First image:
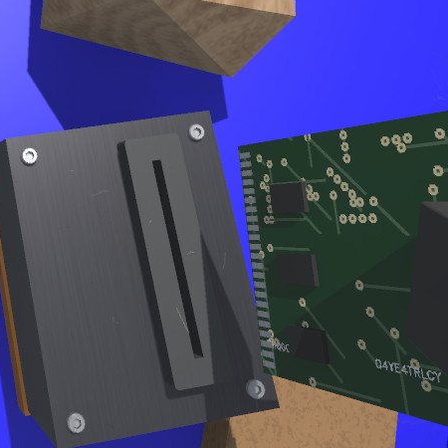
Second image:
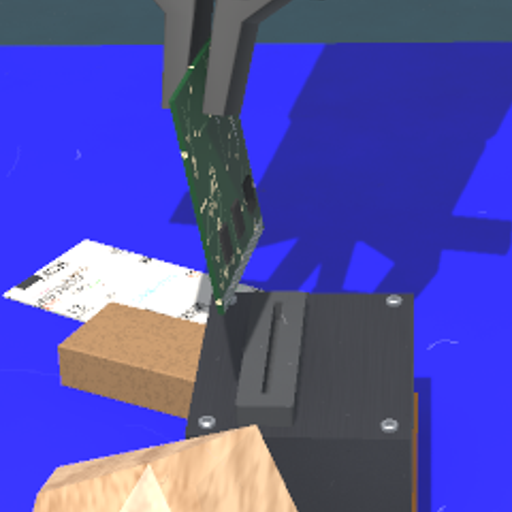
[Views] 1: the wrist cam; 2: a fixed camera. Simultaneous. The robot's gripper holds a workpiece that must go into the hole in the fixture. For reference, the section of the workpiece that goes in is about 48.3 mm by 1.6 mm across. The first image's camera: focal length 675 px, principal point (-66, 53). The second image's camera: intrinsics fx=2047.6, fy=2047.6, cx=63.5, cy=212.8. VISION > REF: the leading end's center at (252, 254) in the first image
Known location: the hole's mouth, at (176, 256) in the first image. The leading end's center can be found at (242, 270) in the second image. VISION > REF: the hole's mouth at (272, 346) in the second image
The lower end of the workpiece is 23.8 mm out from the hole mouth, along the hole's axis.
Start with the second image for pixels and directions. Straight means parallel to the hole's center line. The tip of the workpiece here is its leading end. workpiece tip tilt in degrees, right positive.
9.0

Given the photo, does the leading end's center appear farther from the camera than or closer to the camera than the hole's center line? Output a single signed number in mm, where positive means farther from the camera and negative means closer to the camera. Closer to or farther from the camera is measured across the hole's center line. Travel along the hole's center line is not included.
0

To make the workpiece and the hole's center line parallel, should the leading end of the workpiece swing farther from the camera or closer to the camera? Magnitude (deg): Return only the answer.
1.4 degrees farther

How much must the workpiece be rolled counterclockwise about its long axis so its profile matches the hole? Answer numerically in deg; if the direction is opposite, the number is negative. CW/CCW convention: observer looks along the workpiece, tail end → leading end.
8.2

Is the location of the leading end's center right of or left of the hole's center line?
Left

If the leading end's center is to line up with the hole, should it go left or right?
Right

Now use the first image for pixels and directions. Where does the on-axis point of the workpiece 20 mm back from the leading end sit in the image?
(322, 258)

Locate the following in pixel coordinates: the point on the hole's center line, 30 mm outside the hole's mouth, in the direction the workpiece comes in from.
(237, 264)

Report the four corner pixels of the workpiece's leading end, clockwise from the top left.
(237, 148), (243, 148), (269, 369), (262, 370)

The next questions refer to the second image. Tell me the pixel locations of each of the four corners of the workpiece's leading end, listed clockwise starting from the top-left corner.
(258, 229), (264, 229), (224, 314), (219, 314)

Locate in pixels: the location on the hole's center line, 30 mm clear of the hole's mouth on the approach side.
(268, 249)

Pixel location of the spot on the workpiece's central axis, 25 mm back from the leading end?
(223, 187)

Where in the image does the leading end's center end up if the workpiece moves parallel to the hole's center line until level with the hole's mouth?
(245, 346)

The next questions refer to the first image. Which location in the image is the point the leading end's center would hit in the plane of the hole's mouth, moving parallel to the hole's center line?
(203, 249)
